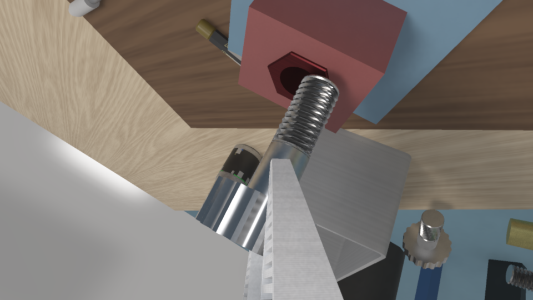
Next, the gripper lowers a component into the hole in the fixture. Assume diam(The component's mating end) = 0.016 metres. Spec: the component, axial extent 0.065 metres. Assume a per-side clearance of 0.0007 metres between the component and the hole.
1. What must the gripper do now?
Tilt the component's rear end 13 degrees nearer to the camera, pivoting on its tip. Shift the component 9 mm to the left and 8 mm further from the camera. Then push it straight in.

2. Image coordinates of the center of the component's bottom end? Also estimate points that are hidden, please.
(321, 86)

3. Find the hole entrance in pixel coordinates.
(298, 83)

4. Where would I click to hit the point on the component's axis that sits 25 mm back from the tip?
(294, 141)

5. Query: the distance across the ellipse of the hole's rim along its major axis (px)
42

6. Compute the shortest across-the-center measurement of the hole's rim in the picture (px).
28

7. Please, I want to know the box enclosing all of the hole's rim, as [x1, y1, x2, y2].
[279, 66, 318, 98]

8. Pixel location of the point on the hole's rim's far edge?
(293, 95)

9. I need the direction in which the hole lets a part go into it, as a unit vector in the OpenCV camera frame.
[0.43, -0.79, 0.44]

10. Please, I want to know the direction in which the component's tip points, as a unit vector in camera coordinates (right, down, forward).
[0.44, -0.87, 0.23]

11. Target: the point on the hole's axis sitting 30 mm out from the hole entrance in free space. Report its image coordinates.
(268, 138)

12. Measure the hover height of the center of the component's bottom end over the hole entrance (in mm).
3

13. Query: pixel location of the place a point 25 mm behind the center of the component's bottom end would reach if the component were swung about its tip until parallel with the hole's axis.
(297, 135)

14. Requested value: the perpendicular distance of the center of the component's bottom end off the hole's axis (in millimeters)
12
